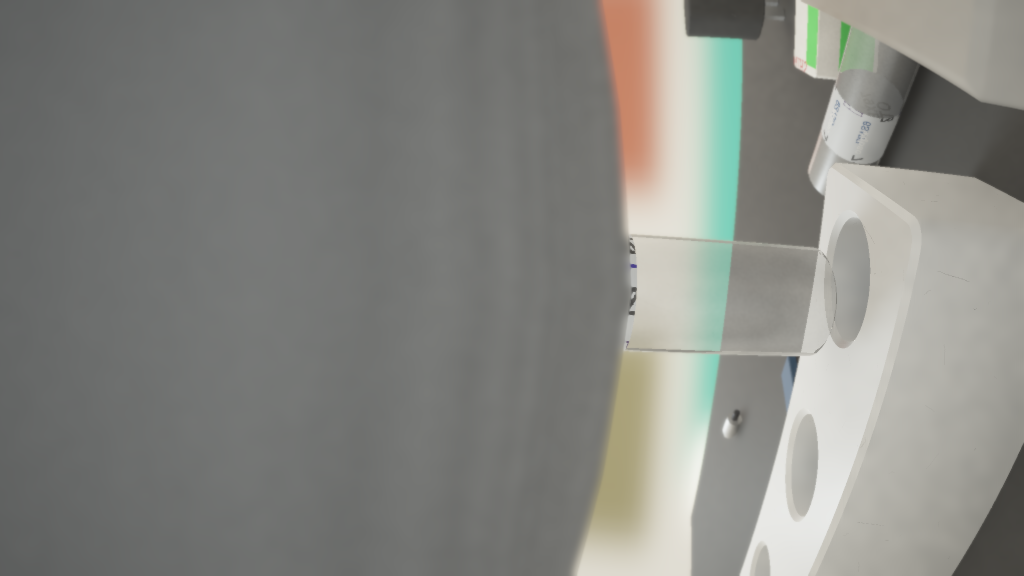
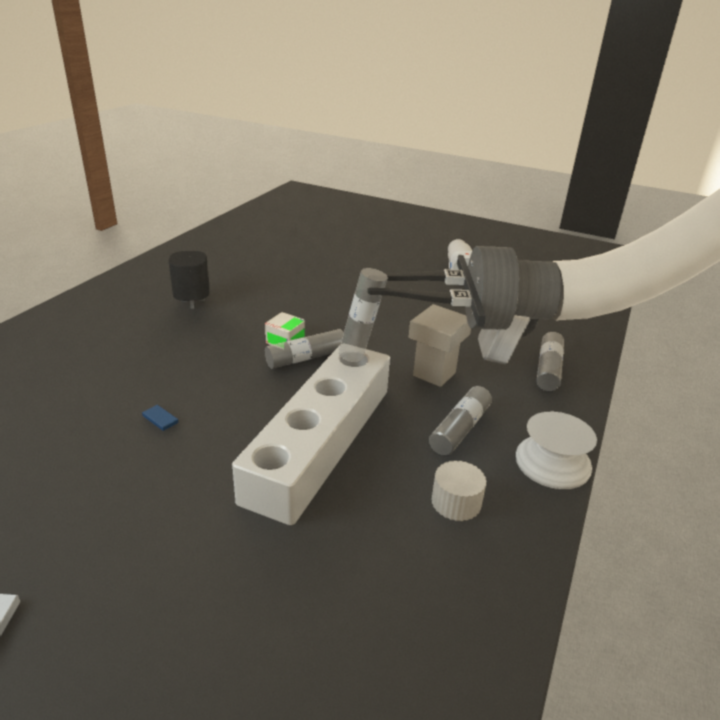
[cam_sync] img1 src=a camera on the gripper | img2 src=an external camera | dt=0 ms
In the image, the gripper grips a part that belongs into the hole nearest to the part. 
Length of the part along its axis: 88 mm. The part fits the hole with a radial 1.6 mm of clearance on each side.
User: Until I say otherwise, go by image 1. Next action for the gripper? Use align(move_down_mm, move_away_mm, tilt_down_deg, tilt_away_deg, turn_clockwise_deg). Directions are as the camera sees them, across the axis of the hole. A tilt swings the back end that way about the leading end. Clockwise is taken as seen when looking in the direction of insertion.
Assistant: align(-5.4, -3.6, 1, 12, 0)
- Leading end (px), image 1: x=812, y=301
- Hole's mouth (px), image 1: x=844, y=279
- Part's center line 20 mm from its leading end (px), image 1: x=733, y=297
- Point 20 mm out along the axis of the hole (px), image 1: x=760, y=274
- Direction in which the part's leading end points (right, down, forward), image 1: [1.00, 0.05, -0.02]
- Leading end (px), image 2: x=350, y=355
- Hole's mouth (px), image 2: x=354, y=358
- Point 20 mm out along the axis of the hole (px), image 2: x=354, y=340
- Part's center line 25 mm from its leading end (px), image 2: x=356, y=333
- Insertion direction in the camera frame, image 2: [-0.05, 0.84, 0.54]
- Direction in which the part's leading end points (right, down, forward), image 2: [-0.25, 0.82, 0.52]
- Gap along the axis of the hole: 6 mm
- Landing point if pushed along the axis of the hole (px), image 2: x=350, y=361
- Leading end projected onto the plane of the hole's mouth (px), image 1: x=838, y=303
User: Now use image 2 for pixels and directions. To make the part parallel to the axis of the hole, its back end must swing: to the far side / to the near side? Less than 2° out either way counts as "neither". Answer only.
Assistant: neither
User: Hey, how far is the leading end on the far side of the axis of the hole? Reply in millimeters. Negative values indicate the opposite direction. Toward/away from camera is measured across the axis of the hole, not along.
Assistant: -5
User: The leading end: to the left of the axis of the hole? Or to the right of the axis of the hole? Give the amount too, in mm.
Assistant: 4 mm left
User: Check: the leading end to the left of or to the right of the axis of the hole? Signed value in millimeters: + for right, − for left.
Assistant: -4
